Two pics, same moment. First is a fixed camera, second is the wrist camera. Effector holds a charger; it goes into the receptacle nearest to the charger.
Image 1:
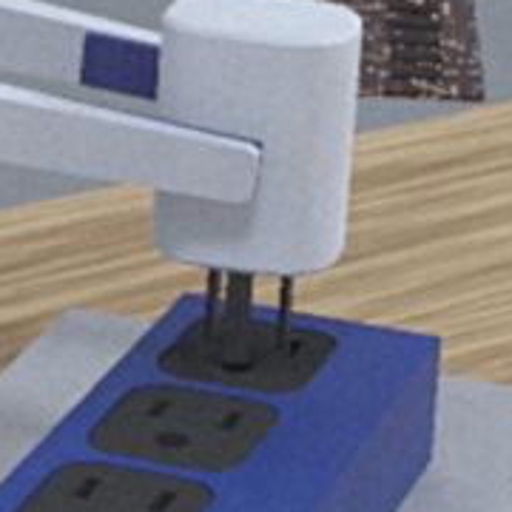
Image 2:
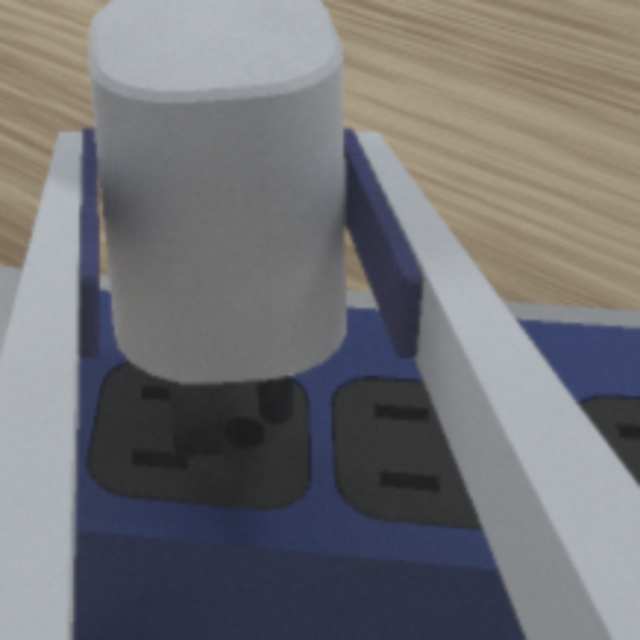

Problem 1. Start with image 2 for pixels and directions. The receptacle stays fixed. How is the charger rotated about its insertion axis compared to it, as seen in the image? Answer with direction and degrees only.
counterclockwise 8 degrees
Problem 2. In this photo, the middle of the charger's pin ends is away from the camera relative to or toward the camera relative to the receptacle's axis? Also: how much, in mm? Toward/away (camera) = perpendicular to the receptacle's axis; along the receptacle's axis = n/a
0.0 mm
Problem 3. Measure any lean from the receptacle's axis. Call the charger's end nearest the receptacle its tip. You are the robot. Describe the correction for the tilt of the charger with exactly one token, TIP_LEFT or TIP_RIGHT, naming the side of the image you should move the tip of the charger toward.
TIP_LEFT
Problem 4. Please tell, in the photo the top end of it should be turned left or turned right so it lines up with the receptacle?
right
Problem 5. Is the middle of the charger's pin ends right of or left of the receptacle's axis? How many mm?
right, 4.2 mm
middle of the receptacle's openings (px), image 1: [247, 353]
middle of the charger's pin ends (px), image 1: [241, 349]
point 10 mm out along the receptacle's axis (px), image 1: [250, 299]
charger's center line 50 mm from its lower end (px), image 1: [260, 62]
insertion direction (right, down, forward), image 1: [-0.05, 0.85, 0.52]
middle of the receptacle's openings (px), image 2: [201, 428]
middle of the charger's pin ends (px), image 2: [232, 417]
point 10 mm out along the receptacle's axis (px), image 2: [202, 370]
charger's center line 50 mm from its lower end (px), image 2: [214, 89]
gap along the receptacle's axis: 2.4 mm
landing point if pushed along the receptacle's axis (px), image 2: [232, 430]
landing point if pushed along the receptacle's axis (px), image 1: [240, 362]
